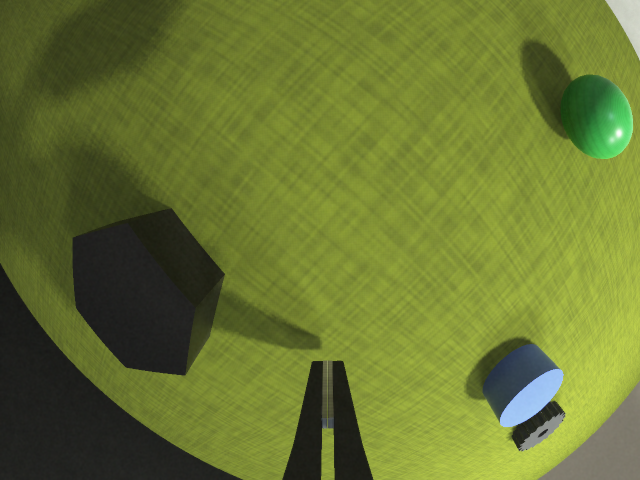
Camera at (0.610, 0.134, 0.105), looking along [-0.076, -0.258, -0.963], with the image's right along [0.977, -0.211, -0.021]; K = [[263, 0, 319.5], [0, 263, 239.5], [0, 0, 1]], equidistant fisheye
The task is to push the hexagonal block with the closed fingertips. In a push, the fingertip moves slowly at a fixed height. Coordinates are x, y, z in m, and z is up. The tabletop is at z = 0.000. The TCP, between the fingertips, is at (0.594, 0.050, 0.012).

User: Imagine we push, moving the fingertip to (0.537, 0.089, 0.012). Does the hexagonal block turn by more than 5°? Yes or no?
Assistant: No
